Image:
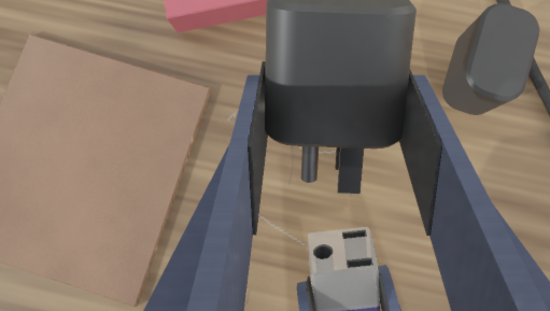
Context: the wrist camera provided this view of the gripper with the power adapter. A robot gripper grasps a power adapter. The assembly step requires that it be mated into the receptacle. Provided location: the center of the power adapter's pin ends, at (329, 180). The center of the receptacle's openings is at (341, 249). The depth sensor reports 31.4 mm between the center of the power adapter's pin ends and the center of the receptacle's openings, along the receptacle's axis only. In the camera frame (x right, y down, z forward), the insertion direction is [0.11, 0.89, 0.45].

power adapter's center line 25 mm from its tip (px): (334, 100)
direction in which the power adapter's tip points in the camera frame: [-0.03, 0.93, 0.36]
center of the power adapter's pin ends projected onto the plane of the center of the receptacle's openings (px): (337, 260)
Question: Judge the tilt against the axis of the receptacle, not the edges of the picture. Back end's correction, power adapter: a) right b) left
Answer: b
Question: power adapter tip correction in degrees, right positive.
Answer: 8
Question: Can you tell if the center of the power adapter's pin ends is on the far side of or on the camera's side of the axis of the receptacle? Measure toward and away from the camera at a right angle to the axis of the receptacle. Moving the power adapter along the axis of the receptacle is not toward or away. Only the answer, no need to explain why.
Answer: camera's side
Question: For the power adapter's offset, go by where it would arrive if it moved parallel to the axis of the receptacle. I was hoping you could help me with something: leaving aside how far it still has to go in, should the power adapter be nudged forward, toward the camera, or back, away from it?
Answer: back
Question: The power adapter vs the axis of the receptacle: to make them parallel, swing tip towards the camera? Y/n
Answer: no
